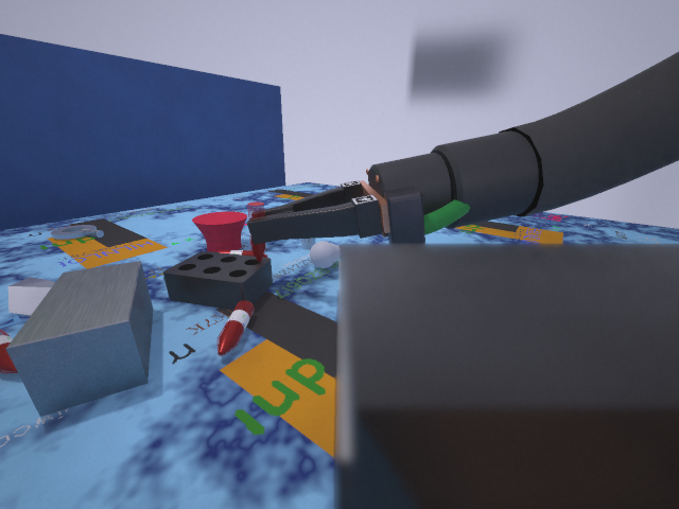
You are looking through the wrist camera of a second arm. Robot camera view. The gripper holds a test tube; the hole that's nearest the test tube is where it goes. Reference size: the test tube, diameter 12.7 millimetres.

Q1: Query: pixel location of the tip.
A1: (259, 261)

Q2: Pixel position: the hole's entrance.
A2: (252, 262)

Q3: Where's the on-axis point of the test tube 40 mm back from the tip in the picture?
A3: (256, 215)

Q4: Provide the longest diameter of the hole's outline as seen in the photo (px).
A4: 16 px

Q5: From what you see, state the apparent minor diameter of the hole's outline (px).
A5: 6 px

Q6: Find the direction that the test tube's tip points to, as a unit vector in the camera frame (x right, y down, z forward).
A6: [-0.04, 0.93, 0.37]

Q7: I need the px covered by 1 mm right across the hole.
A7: 1.2

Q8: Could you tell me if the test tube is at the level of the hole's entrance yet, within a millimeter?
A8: yes

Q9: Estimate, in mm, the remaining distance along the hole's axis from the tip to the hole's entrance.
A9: 0 mm

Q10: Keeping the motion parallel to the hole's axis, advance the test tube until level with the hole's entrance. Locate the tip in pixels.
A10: (259, 261)

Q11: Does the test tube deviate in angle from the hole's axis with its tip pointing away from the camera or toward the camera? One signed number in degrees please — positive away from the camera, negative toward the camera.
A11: 1

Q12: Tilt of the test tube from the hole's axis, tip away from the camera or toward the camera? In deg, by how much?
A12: away, 1 degree
